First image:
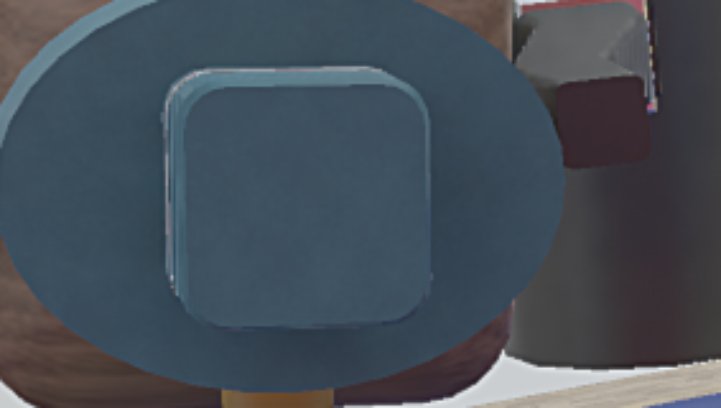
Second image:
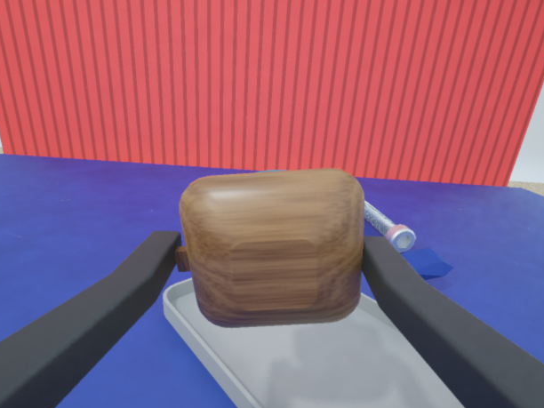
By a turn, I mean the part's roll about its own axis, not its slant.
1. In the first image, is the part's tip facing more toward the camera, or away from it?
toward
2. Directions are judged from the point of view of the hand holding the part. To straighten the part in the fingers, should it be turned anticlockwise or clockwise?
clockwise
